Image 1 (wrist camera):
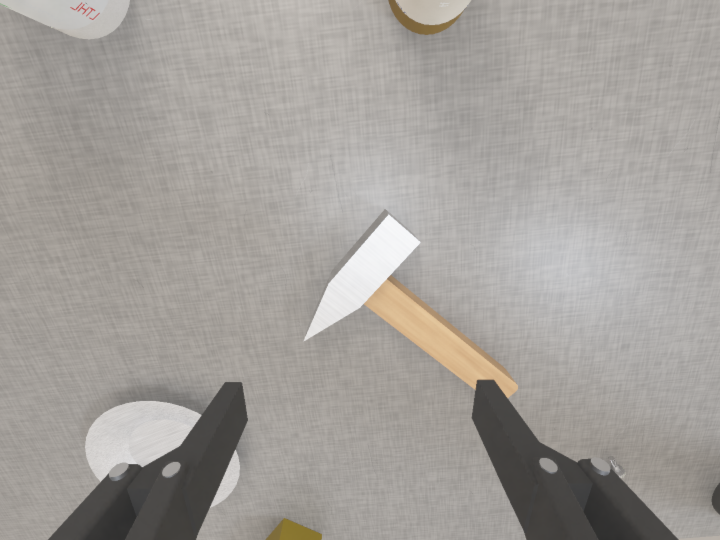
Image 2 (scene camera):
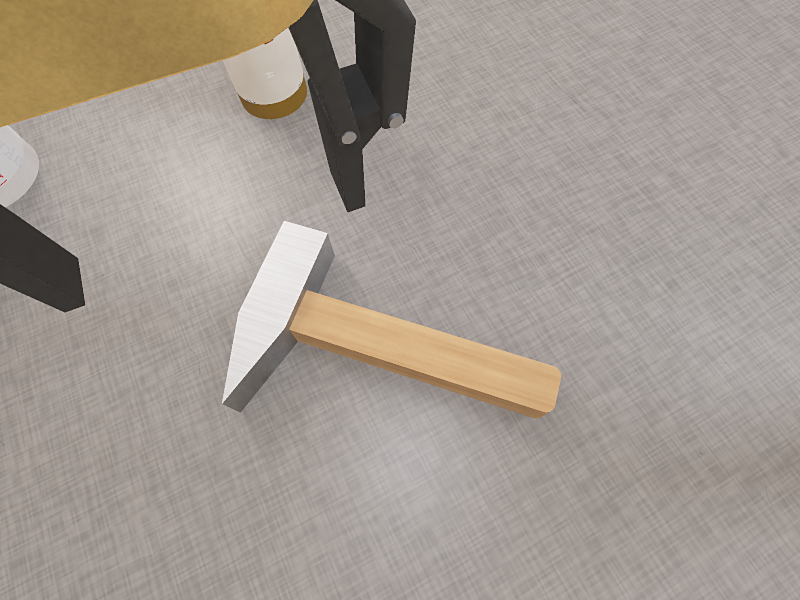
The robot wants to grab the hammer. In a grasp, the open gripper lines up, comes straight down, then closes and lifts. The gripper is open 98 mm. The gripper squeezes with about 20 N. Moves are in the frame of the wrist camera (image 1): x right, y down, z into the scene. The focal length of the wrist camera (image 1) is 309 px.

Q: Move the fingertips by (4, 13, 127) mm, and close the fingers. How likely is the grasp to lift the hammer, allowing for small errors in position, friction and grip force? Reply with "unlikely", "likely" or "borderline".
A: unlikely
